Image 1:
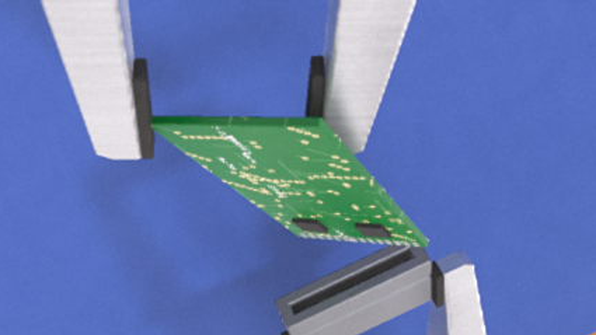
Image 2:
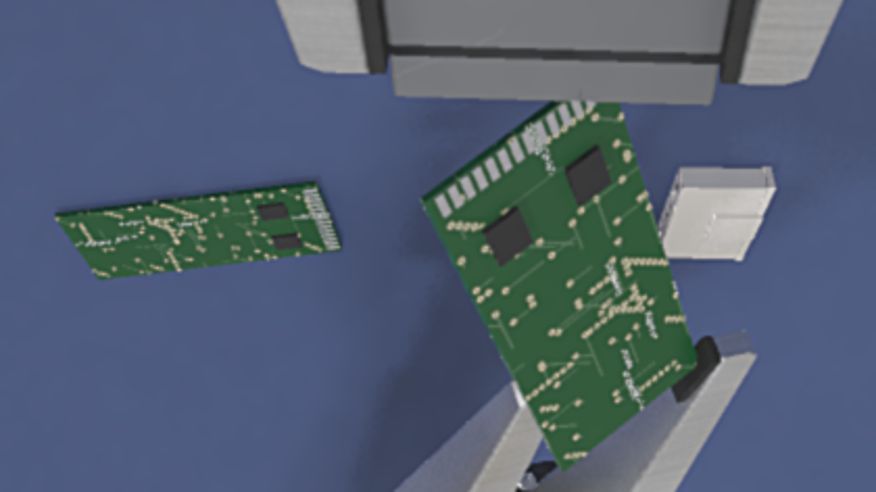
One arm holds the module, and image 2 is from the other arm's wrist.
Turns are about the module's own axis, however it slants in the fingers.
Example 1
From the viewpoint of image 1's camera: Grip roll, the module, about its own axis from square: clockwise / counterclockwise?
clockwise
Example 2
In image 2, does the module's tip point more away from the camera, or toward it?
toward
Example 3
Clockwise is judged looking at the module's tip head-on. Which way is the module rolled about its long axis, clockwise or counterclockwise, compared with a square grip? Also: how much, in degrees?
12 degrees counterclockwise
